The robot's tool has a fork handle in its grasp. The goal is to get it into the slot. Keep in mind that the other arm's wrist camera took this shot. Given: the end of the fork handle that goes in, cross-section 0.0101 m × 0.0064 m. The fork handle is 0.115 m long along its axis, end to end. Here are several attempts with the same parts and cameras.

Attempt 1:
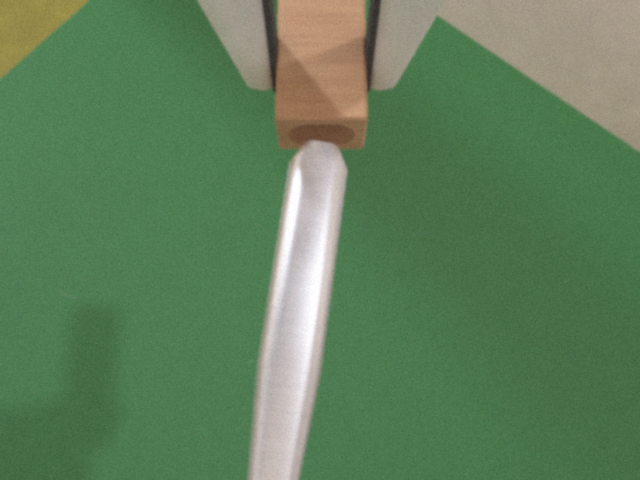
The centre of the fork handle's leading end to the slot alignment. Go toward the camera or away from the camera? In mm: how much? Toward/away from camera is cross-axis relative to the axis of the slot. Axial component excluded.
away, 2.8 mm

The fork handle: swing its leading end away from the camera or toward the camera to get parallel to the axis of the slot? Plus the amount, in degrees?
0°

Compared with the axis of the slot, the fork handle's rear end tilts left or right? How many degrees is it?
left, 7°

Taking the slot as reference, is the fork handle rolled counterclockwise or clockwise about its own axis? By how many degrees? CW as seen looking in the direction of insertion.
clockwise, 5°

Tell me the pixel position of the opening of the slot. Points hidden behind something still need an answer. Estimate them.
[321, 135]

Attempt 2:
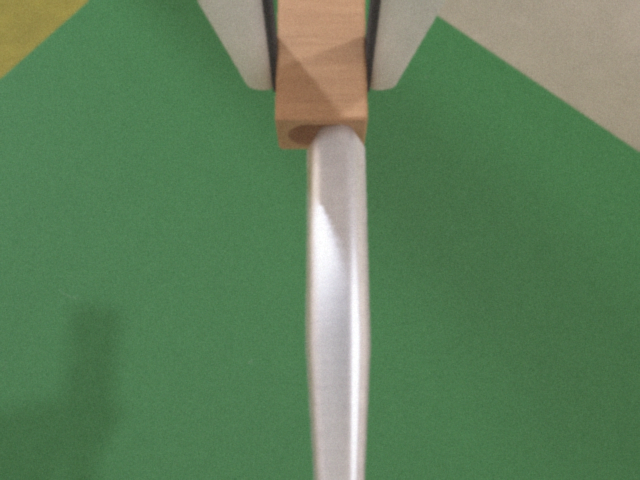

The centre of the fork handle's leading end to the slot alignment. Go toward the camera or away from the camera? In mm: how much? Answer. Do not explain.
away, 2.2 mm

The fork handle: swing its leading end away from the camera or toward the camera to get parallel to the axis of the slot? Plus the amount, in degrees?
toward, 5°

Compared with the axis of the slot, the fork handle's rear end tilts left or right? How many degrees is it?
0°

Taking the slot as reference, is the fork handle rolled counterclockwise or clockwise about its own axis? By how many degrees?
counterclockwise, 11°

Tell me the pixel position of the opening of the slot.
[321, 135]

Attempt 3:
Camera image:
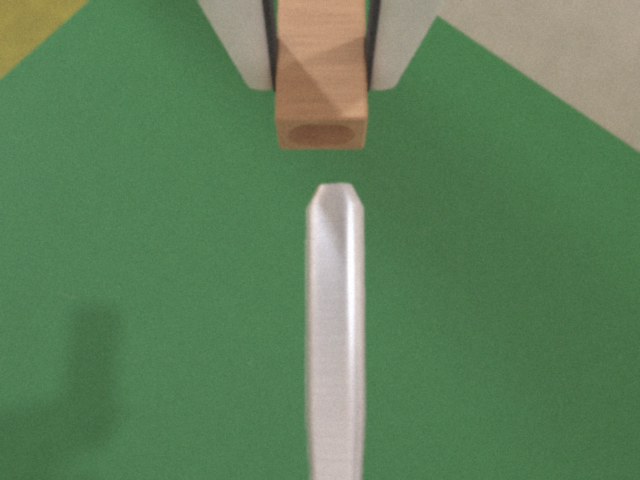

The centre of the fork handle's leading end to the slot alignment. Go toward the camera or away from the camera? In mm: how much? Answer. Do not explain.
away, 0.6 mm

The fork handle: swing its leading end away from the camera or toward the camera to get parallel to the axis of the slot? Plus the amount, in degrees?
away, 7°

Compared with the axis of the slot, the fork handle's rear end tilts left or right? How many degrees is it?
0°

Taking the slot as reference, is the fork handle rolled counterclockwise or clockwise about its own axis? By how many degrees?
counterclockwise, 15°

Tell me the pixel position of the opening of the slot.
[321, 135]

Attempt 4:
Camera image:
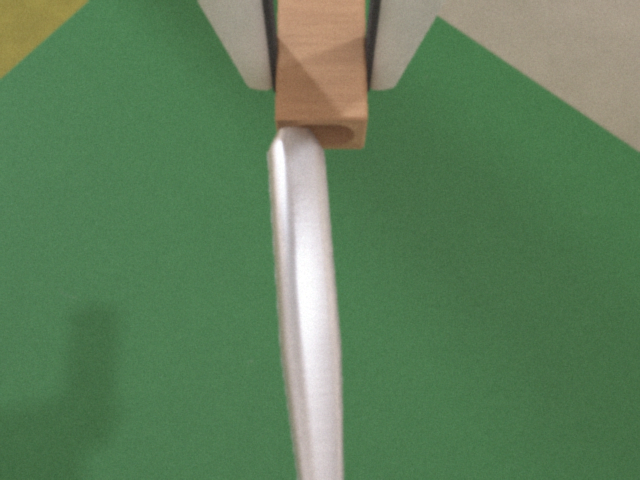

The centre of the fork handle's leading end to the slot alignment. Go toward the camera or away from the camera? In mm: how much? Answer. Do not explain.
away, 2.4 mm

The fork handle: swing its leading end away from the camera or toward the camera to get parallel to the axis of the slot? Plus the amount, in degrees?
away, 3°

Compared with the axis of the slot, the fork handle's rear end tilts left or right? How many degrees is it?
right, 5°

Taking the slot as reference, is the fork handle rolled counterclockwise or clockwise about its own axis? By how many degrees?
clockwise, 21°

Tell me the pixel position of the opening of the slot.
[321, 135]
